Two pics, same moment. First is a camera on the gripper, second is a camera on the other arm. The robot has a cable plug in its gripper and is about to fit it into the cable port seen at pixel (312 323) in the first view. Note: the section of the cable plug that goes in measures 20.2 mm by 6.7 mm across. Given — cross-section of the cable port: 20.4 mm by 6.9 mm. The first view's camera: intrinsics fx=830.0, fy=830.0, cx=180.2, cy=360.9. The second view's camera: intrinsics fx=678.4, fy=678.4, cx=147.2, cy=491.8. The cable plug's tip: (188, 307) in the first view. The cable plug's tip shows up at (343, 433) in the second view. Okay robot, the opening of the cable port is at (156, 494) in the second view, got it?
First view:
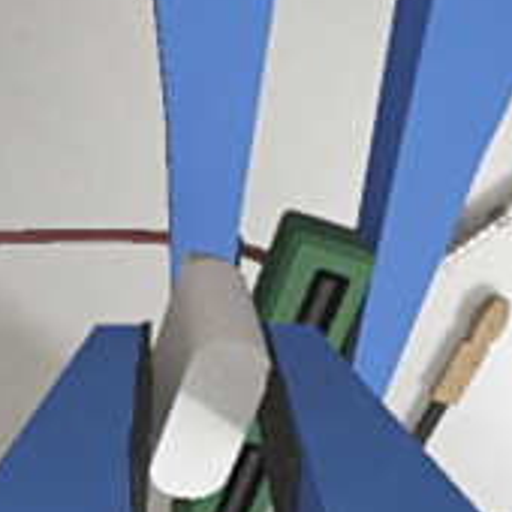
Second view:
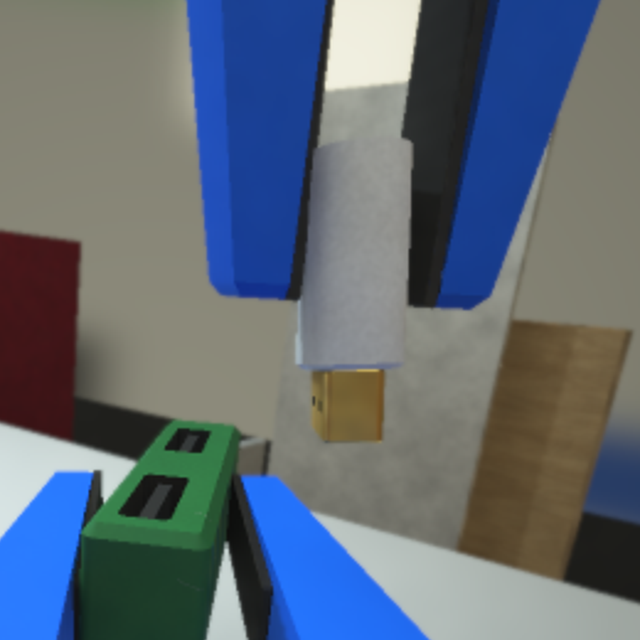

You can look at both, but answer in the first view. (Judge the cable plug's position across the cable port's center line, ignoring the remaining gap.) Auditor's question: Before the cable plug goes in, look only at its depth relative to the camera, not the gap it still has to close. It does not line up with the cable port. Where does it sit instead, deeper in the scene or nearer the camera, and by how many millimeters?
Nearer the camera, 12.6 mm
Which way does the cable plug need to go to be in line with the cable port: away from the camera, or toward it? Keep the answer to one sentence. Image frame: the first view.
It needs to go away from the camera.
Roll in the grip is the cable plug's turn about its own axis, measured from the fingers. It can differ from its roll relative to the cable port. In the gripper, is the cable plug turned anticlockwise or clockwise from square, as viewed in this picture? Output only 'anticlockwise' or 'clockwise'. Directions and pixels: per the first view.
clockwise
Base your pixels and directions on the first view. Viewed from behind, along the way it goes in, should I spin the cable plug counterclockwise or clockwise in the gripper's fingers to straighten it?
counterclockwise
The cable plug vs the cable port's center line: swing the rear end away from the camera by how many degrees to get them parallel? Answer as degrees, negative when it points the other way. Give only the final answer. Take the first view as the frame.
-7
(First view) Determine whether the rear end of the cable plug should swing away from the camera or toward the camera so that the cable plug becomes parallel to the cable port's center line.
Toward
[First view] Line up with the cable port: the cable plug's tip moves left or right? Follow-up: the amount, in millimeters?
Right, 19.9 mm
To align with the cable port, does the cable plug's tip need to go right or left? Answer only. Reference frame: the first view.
Right
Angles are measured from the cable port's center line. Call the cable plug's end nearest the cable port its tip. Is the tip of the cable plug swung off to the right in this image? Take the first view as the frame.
No.
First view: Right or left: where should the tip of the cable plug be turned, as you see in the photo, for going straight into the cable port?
right
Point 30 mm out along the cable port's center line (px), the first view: (343, 406)
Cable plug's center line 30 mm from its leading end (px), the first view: (207, 418)
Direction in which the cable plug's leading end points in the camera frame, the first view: [-0.08, -0.54, 0.84]
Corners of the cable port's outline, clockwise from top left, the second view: (145, 473), (190, 478), (170, 521), (115, 515)
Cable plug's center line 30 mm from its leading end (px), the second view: (349, 182)
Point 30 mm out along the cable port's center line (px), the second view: (170, 266)
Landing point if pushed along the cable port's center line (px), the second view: (331, 514)
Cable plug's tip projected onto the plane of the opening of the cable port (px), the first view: (187, 283)
